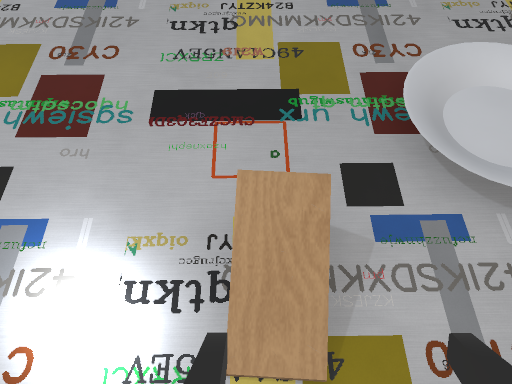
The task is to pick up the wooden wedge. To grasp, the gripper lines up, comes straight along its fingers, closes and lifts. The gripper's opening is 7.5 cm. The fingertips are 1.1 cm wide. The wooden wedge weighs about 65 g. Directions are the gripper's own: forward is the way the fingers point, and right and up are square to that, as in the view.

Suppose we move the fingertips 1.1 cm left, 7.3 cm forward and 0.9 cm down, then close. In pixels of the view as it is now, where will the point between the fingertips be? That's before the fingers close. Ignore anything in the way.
(289, 279)

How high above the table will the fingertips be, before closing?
1.8 cm

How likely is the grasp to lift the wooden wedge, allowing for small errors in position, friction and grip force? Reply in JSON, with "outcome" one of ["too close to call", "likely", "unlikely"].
{"outcome": "likely"}

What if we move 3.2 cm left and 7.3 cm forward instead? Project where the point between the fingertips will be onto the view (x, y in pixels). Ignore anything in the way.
(248, 263)

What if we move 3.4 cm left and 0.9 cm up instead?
(237, 319)

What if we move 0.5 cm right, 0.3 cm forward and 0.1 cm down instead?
(350, 343)

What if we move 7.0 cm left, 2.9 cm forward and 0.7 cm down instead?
(151, 319)

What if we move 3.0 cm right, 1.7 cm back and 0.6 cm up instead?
(450, 360)

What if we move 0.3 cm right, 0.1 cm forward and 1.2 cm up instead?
(346, 311)

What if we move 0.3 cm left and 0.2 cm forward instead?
(328, 341)
